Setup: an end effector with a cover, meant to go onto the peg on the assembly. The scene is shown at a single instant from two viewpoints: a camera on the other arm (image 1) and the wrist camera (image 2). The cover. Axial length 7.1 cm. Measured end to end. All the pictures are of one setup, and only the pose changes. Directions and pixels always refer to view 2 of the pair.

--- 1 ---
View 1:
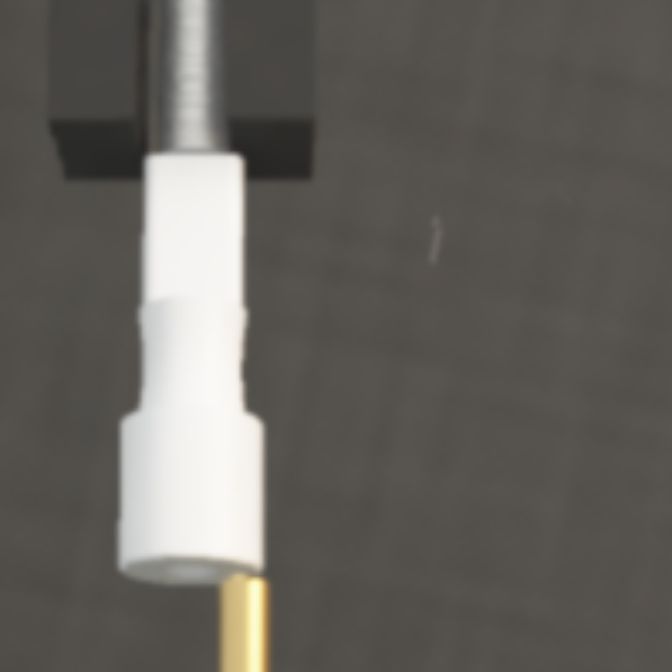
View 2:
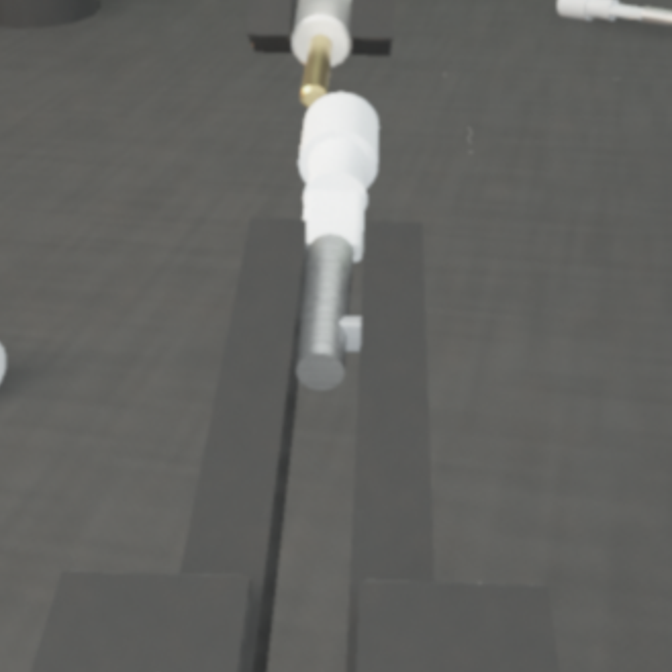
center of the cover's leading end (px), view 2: [341, 125]
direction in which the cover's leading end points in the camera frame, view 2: [0.02, -0.52, 0.85]

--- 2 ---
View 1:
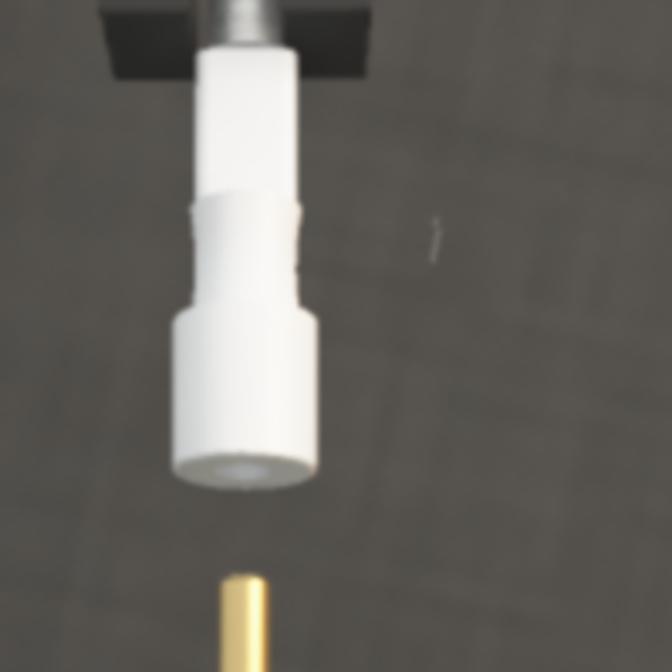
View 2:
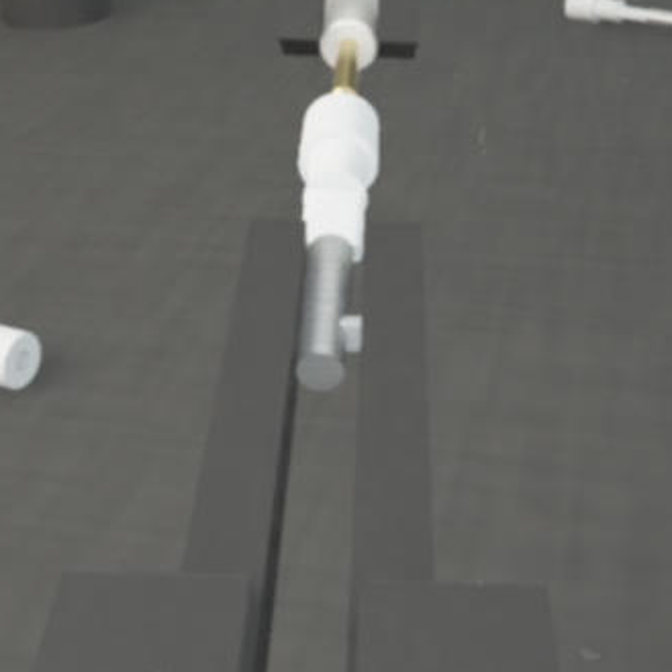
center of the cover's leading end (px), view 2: [341, 125]
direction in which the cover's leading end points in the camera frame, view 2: [0.02, -0.52, 0.85]

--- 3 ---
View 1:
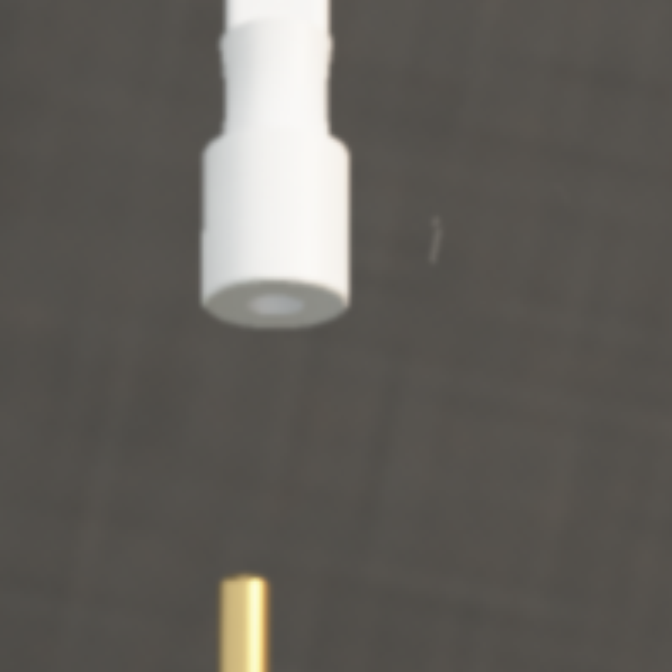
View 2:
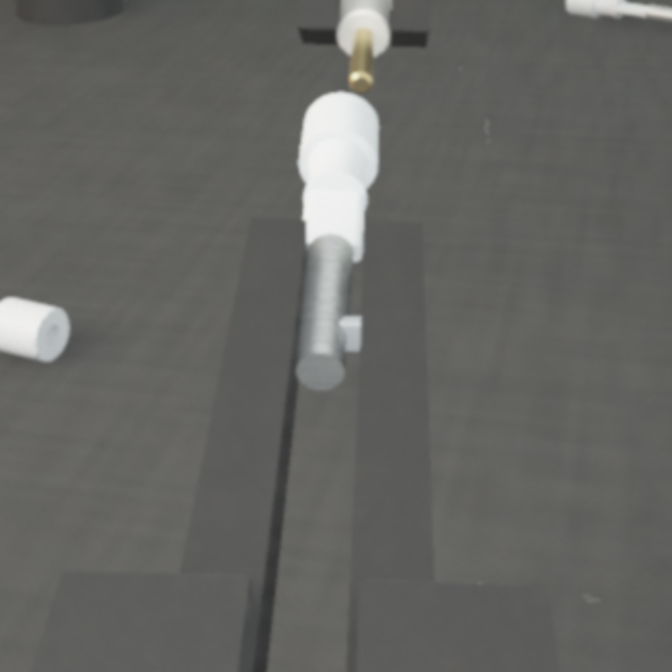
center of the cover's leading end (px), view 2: [341, 125]
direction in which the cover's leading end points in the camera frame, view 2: [0.02, -0.52, 0.85]

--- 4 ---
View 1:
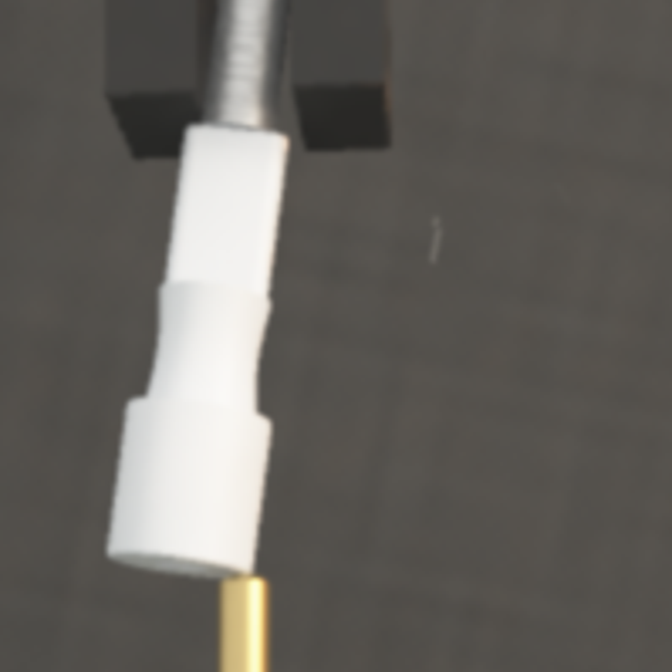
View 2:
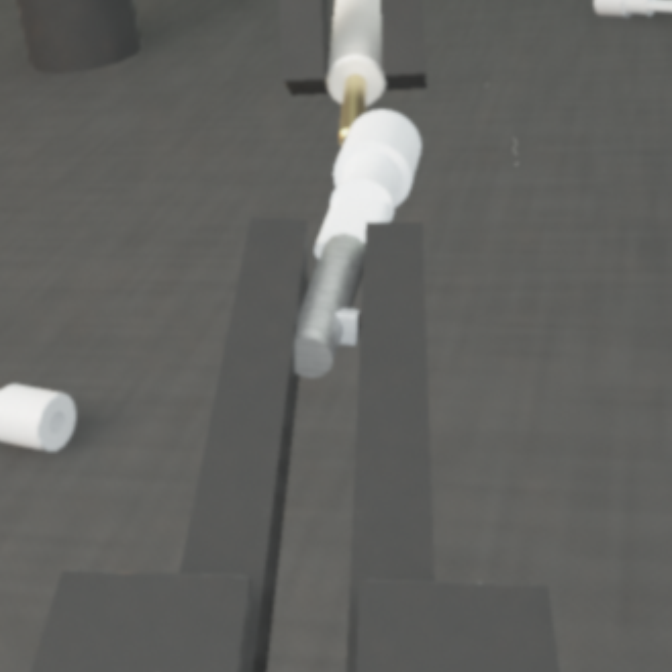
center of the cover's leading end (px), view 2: [384, 143]
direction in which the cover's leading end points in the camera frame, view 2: [0.15, -0.44, 0.88]
